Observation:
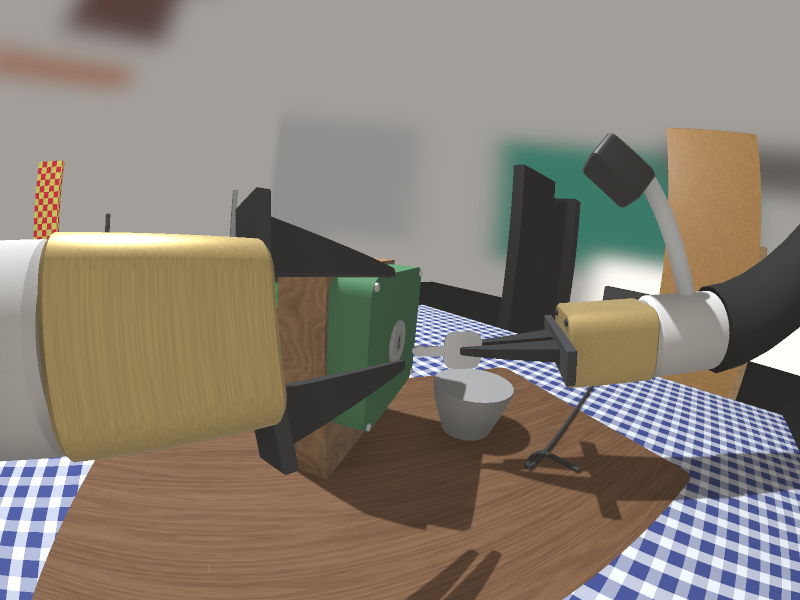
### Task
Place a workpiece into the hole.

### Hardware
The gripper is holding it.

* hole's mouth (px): [399, 342]
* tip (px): [412, 350]
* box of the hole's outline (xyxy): [398, 336, 400, 348]
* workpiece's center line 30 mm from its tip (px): [454, 350]
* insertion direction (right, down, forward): [-0.95, -0.13, 0.27]
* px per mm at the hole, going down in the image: 1.4
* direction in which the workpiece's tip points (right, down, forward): [-1.00, -0.01, -0.02]
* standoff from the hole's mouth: 9.7 mm
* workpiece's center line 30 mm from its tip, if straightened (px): [454, 357]
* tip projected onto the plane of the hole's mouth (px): [398, 348]
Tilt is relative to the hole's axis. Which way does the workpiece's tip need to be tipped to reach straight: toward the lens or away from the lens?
Away from the lens, by 15.6°.
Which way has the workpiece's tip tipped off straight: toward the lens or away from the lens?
Toward the lens, by 15.6°.
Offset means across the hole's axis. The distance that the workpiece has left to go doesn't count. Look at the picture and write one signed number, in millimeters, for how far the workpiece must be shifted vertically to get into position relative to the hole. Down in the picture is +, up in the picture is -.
-4.0 mm
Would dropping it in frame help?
No
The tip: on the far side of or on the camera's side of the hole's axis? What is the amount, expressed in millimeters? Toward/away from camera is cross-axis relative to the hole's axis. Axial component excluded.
Hard to tell from this view: somewhere between 3.0 mm to the camera's side and 9.0 mm to the far side. I'd look again from closer, or from another side.
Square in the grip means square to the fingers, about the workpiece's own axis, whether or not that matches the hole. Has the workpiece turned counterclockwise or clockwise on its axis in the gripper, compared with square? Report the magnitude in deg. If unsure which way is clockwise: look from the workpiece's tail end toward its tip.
Can't tell exactly from this view: somewhere between 33.0° clockwise and 9.0° counterclockwise. I'd look again from closer, or from another side.
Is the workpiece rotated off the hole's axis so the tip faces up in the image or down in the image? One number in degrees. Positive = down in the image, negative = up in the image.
9.2
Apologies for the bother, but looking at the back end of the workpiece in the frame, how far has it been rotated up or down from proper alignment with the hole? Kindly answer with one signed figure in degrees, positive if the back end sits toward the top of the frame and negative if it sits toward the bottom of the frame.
+9.2°
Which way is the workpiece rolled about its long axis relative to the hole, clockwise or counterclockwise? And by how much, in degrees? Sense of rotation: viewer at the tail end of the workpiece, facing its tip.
Can't tell exactly from this view: somewhere between 22.0° clockwise and 20.0° counterclockwise. I'd look again from closer, or from another side.
